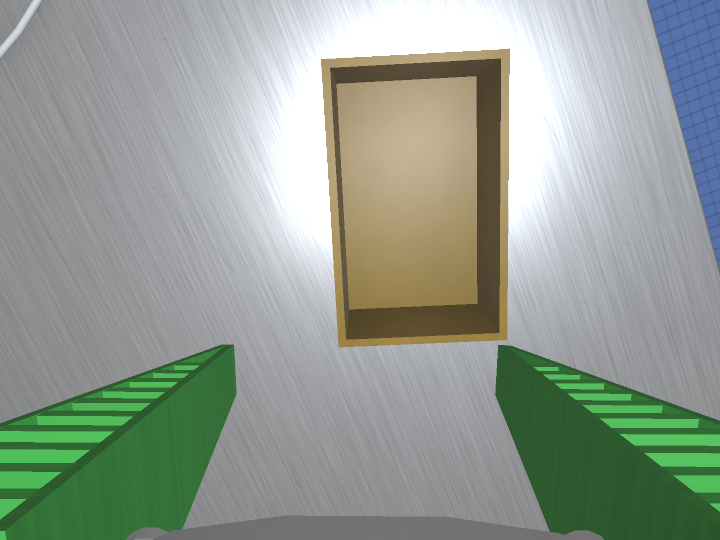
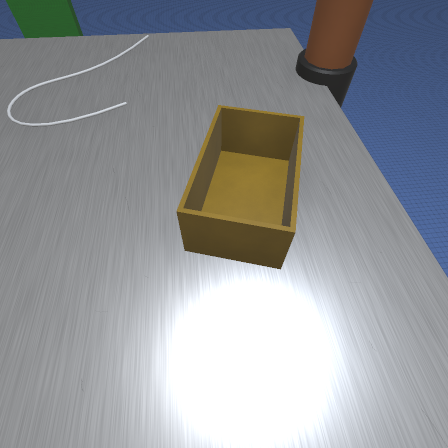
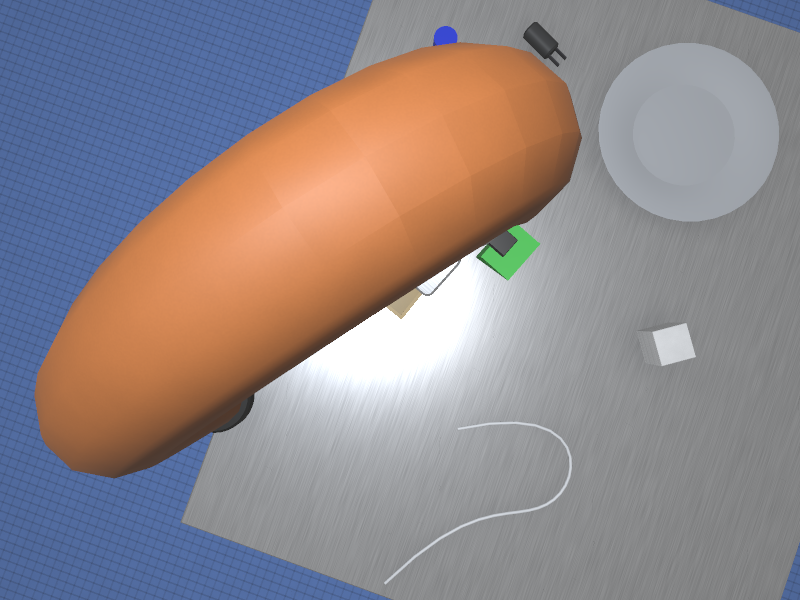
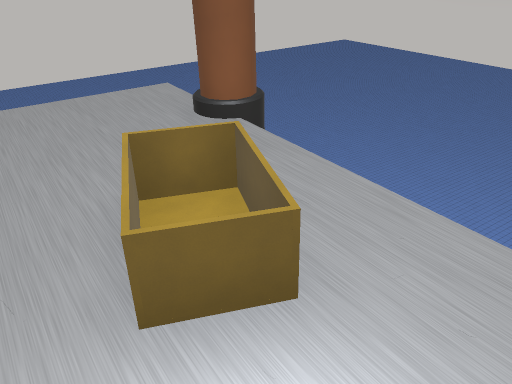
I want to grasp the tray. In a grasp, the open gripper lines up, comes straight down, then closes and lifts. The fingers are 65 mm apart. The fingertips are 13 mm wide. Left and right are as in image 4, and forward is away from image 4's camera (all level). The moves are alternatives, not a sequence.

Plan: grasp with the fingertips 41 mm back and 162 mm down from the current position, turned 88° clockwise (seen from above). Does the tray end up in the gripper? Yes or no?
No

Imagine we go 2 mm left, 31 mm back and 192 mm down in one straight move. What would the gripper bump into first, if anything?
The tray

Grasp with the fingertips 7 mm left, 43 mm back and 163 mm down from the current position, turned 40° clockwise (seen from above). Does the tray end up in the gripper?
No.

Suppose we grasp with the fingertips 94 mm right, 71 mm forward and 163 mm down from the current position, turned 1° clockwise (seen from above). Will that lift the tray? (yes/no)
no

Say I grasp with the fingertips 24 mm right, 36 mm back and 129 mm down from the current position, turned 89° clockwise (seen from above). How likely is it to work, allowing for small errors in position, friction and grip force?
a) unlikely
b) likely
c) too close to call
a

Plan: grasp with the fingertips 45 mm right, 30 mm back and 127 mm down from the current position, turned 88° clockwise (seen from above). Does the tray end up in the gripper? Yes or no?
No

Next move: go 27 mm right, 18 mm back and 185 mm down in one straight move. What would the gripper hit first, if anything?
The tray

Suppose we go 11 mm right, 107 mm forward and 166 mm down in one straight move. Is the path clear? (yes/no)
no

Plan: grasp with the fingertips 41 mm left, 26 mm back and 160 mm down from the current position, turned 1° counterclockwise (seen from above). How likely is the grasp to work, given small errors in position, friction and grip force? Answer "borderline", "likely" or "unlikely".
borderline
